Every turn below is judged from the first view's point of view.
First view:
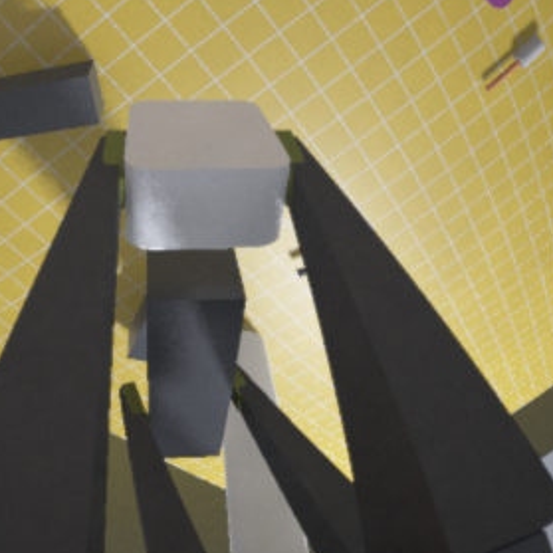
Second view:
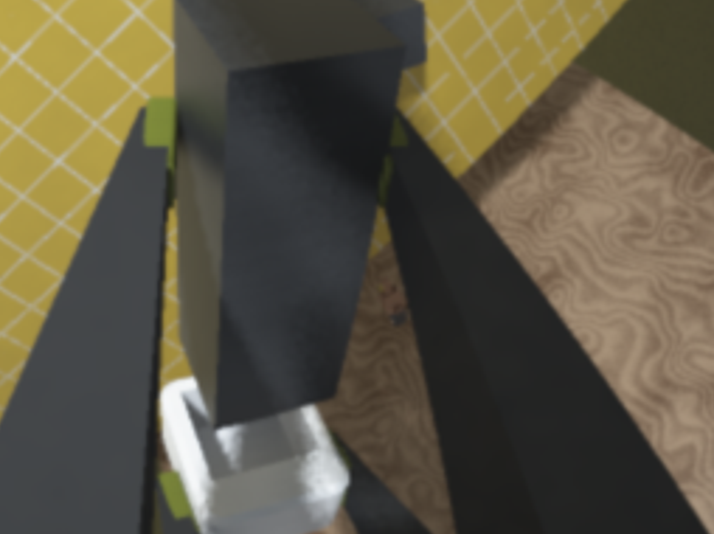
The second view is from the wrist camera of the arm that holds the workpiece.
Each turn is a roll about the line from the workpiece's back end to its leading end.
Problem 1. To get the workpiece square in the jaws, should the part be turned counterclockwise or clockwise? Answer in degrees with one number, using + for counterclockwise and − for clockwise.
+17
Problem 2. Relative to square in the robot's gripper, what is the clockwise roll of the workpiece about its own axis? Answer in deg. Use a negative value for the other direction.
+17
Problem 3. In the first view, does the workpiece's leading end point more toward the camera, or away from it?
toward
